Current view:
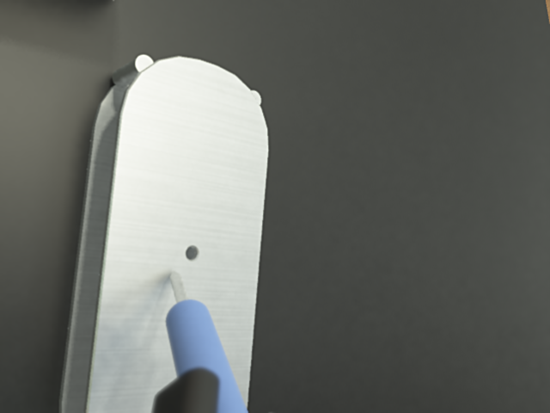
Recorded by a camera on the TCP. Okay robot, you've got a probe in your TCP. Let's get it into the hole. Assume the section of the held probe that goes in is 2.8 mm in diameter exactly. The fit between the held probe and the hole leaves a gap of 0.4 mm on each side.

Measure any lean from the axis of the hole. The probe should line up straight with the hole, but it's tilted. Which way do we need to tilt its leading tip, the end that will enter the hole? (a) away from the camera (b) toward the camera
b

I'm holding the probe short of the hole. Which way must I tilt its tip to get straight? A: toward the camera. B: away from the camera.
A

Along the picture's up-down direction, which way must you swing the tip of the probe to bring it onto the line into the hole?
Downward

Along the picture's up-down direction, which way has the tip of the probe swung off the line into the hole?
Upward

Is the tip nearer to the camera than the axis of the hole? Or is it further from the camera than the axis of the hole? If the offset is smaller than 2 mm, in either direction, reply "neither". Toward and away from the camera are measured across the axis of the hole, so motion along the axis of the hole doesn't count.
nearer

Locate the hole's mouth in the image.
[192, 253]

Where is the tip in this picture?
[173, 271]

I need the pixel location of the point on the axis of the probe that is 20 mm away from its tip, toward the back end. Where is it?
[183, 306]

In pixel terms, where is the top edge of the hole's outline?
[192, 246]

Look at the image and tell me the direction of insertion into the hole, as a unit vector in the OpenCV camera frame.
[-0.62, 0.05, 0.79]

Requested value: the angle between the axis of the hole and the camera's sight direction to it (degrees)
30

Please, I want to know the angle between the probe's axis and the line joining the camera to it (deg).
24

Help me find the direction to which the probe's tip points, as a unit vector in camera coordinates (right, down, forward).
[-0.28, -0.28, 0.92]

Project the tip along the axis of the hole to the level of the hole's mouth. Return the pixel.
[173, 271]
